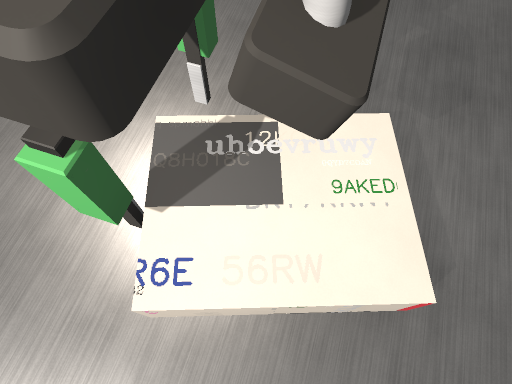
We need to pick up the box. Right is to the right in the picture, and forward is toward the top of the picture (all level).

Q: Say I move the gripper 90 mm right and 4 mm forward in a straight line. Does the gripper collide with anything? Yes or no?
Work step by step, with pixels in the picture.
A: Path of the gripper's tip: (174, 155) to (311, 151)
Height above the table: 8 mm to 8 mm
After 6 mm, a finger hits the box at (146, 202).
Answer: Yes
